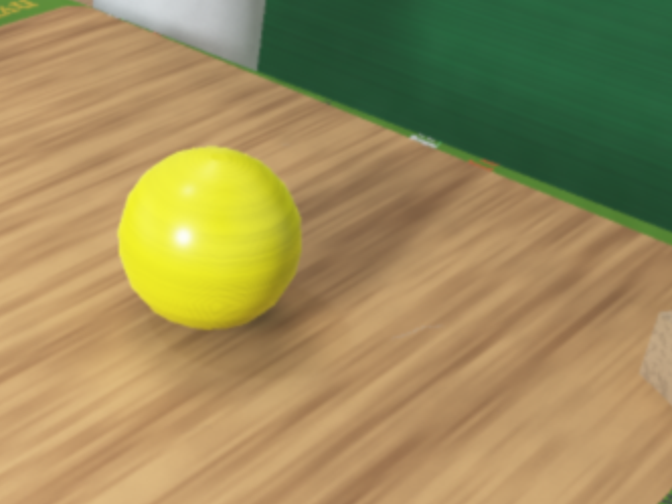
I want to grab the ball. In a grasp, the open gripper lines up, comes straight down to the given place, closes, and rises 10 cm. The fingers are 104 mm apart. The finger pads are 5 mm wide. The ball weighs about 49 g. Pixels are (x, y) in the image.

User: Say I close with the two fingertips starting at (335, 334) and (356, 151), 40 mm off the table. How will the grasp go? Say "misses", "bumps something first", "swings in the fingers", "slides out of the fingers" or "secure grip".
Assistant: misses
